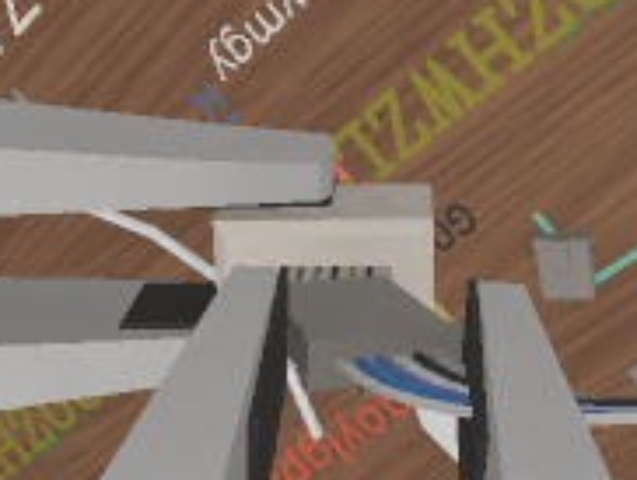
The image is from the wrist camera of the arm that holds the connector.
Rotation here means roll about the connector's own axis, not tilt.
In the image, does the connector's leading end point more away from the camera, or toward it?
Away
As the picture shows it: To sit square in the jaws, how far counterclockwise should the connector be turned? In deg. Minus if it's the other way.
-1
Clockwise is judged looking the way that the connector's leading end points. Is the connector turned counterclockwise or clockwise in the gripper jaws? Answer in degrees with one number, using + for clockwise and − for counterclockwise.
-1
